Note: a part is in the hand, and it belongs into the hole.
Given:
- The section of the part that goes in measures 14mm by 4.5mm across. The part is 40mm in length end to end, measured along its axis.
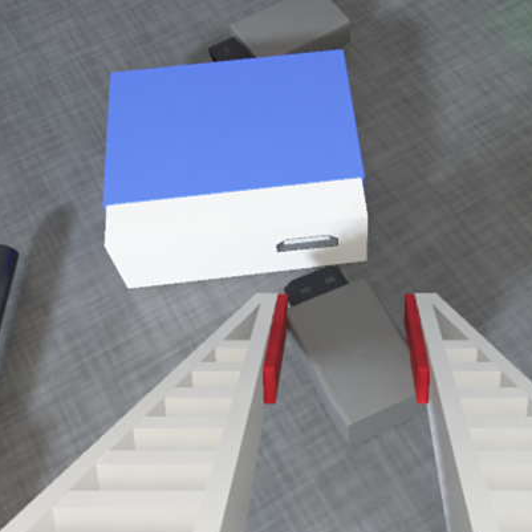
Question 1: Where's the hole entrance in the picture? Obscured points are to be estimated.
[307, 243]
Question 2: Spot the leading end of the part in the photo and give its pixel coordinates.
[311, 277]
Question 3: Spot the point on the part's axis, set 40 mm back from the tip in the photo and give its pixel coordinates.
[390, 417]
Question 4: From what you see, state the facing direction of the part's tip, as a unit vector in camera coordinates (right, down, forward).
[-0.43, -0.67, 0.61]
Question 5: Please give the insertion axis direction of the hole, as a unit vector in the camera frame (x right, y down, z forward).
[-0.12, -0.84, 0.53]
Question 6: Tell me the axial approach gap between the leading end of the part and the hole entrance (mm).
9.7 mm
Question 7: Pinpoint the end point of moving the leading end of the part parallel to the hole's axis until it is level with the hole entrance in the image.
[307, 243]
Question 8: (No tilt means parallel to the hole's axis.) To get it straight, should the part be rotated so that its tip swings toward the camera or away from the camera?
Toward the camera
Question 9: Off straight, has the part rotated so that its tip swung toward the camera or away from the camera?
Away from the camera
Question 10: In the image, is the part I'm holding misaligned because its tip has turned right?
No
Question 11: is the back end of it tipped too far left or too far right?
right
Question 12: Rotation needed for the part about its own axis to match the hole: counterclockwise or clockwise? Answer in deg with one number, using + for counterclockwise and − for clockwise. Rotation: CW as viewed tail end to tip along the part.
1
